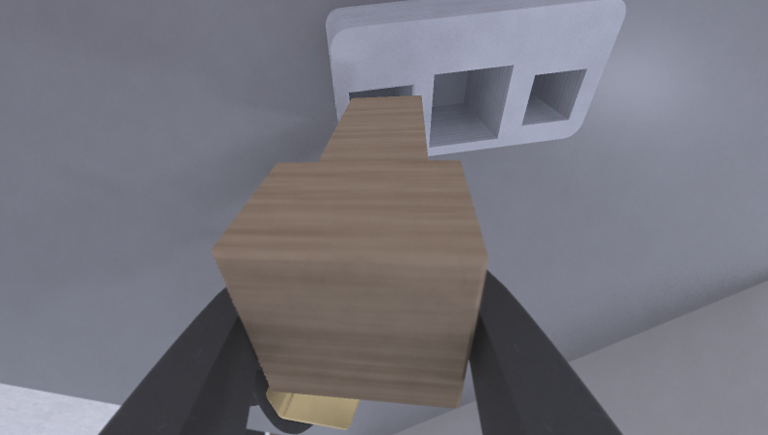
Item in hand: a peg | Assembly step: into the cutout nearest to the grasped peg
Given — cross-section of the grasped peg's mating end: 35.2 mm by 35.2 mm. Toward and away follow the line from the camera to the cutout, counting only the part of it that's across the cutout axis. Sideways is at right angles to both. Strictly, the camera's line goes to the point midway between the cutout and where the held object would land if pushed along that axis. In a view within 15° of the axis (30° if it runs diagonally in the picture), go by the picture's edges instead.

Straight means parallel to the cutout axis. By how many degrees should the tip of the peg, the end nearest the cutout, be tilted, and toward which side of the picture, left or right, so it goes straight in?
11° to the left

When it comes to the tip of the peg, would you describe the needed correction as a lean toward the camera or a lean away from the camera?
Toward

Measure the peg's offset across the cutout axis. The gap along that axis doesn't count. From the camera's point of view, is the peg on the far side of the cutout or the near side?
The near side
